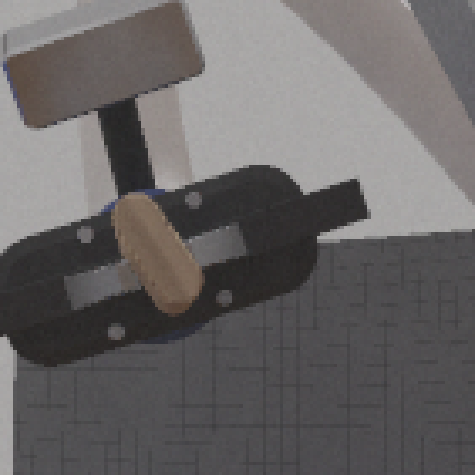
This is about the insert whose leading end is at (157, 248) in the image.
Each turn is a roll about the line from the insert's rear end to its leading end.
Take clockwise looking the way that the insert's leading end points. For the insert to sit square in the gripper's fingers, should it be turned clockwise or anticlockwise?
anticlockwise
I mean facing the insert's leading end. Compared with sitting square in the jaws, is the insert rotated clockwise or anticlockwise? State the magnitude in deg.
16.6° anticlockwise
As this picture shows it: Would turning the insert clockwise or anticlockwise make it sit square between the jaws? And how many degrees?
16.6° clockwise
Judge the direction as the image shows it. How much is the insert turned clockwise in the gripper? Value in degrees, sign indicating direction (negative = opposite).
-16.6
